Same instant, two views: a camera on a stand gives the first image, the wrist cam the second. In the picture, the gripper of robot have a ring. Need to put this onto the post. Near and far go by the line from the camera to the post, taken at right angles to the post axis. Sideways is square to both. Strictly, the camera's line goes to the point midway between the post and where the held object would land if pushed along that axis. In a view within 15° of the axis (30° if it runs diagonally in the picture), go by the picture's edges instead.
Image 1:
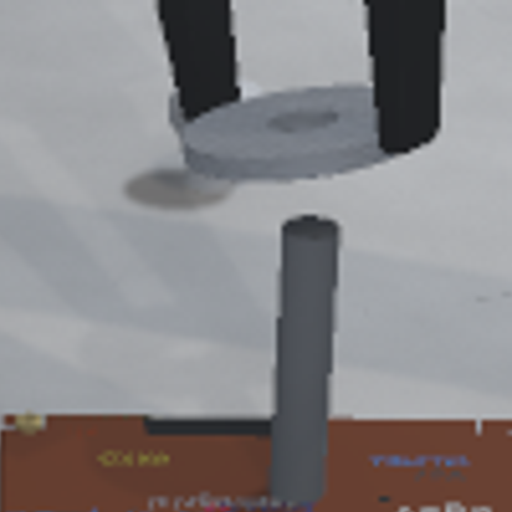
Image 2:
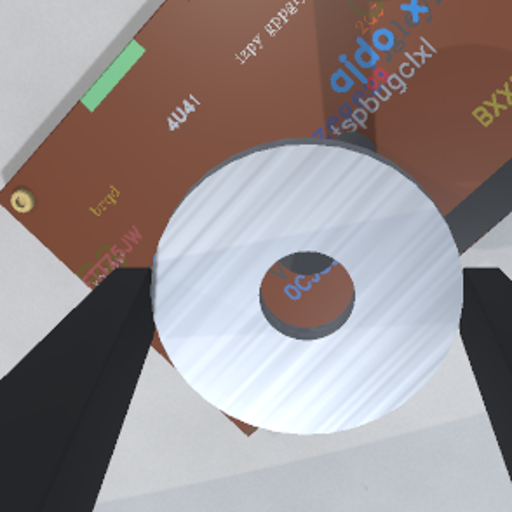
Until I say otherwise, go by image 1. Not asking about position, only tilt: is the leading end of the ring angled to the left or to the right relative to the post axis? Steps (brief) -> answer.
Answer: Leading end at x=305, y=144
10 mm back along its center line: x=299, y=88
If it were straight, that would be at x=308, y=90
The difference has a component of 8.7 px to the left
At about 5.6 px/mm, that's 8.7 / 5.6 = 1.6 mm
Its back end leans asin(1.6 / 10) = 9° that way, so its leading end points to the right
Answer: right
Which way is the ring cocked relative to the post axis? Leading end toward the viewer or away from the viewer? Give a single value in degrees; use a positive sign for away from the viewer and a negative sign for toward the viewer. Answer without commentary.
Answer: -6
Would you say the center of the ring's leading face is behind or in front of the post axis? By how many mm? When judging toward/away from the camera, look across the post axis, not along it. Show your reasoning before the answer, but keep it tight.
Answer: Image 1: leading end at x=305, y=144, post at x=311, y=227
Image 2: leading end at x=307, y=284, post at x=304, y=244
Let g be the gap along the axis, d the offset away from image 1's camera, and s the offset to the right in image 1
s ≈ -2.0 mm
In image 1 it looks 14.3 mm out along the axis: 0.92 g + 0.39 d = 14.3
In image 2 it looks 3.1 mm across the axis (right is positive): 0.93 d - 0.37 s = 3.1
Solving: g = 14.5 mm, d = 2.5 mm
Answer: 2.5 mm behind
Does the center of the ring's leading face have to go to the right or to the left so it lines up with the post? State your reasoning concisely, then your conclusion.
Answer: Leading end at x=305, y=144, post at x=311, y=227
Gap along the axis ≈ 14.4 mm
Pushed straight on, it lands at x=300, y=221
Its miss has a component of 11.0 px to the left
Scale that way ≈ 5.49 px/mm
Offset = 11.0 / 5.49 = 2.0 mm
Answer: right
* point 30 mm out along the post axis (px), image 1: x=320, y=65
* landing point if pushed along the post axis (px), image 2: x=324, y=248
